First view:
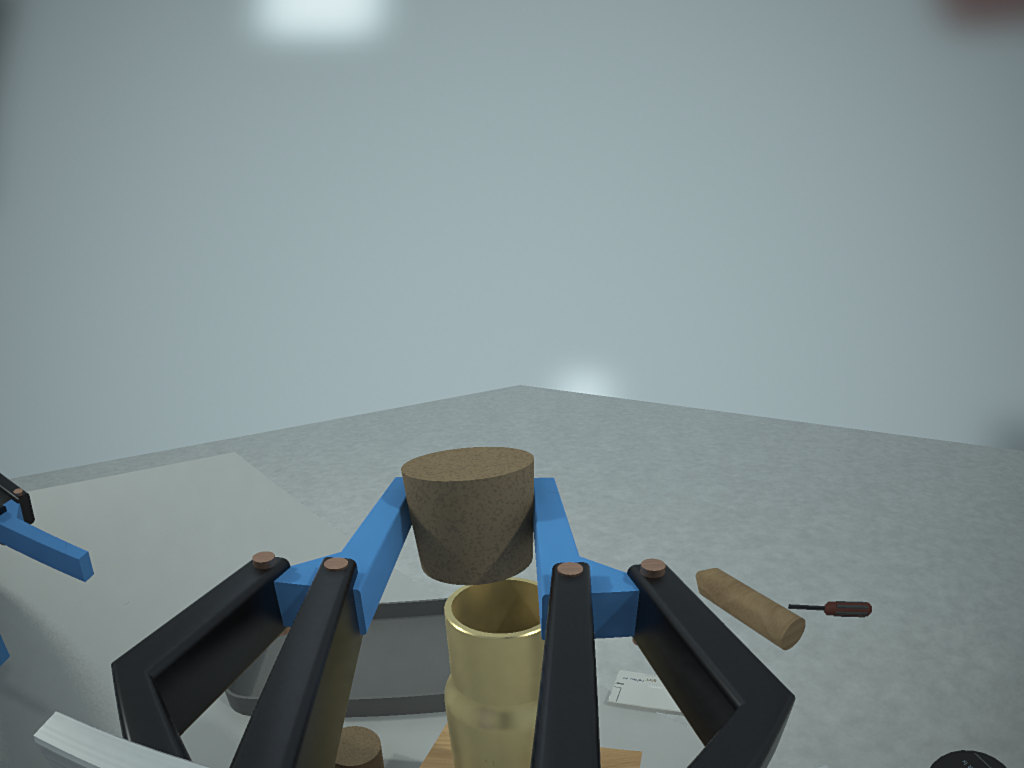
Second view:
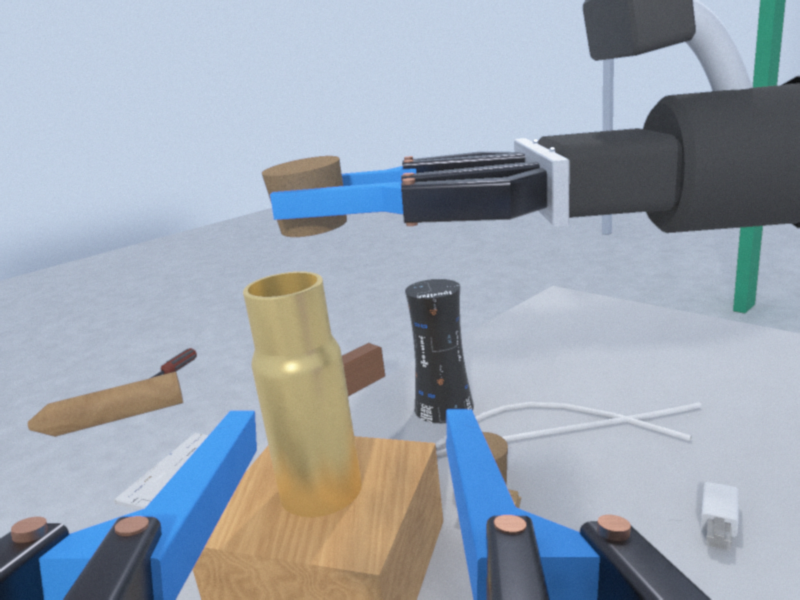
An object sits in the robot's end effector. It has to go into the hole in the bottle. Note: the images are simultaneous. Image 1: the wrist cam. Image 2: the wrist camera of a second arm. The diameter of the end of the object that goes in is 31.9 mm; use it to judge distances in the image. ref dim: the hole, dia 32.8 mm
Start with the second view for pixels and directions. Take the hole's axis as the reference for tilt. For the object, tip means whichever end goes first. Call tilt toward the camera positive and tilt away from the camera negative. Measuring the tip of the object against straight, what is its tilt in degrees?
-1.9°

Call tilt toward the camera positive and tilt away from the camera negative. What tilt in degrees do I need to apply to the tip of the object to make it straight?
+1.9°

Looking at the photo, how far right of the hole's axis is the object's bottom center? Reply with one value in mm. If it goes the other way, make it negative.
18.4

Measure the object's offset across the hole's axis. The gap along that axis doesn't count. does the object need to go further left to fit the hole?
yes

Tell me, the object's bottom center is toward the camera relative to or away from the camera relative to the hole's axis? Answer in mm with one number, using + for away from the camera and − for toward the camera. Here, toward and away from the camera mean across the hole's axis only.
-9.4

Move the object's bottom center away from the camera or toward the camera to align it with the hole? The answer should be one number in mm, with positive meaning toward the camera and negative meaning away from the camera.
-9.4
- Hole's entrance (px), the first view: [502, 604]
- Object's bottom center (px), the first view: [477, 559]
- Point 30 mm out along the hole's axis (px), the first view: [498, 520]
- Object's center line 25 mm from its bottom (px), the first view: [468, 470]
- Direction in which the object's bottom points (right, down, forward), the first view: [0.07, 0.99, 0.11]
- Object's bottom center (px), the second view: [314, 226]
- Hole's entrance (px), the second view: [282, 284]
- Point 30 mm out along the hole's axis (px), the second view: [271, 221]
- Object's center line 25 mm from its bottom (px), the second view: [301, 170]
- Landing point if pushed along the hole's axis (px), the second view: [323, 283]
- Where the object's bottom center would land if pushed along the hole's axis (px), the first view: [482, 640]

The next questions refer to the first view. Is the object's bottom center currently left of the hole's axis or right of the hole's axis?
Left

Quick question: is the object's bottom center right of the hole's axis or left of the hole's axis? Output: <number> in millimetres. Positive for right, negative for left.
-6.7
